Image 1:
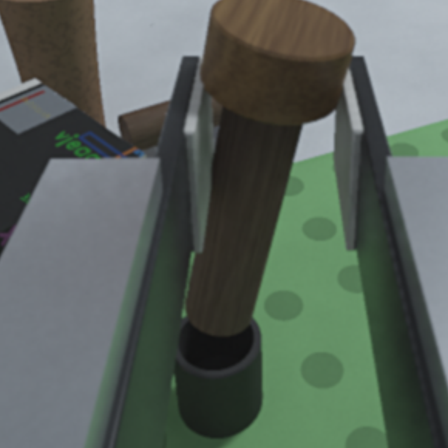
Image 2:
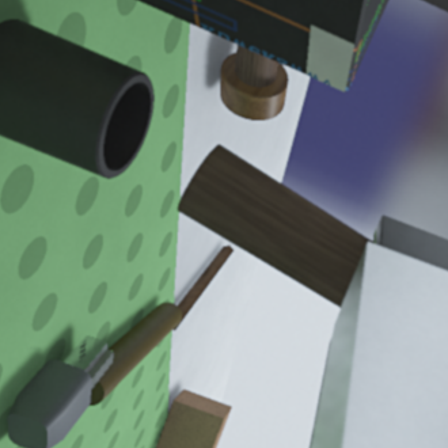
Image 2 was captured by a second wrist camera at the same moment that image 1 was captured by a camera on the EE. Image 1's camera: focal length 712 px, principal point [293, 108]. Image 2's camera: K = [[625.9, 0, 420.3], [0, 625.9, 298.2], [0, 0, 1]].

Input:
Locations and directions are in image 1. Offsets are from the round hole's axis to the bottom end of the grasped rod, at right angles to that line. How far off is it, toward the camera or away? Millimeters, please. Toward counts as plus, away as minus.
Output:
+5.6 mm
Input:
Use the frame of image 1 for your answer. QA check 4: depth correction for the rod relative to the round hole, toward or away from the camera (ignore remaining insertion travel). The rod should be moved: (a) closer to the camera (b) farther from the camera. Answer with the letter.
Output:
b
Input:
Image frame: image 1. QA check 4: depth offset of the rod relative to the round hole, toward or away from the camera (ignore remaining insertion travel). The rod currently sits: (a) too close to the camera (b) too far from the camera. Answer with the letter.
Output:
a
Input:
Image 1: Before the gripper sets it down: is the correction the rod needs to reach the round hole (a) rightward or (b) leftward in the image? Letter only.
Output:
b
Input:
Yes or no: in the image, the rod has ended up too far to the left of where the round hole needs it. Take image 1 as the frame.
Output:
No
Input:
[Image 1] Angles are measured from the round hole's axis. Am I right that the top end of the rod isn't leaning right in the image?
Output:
No
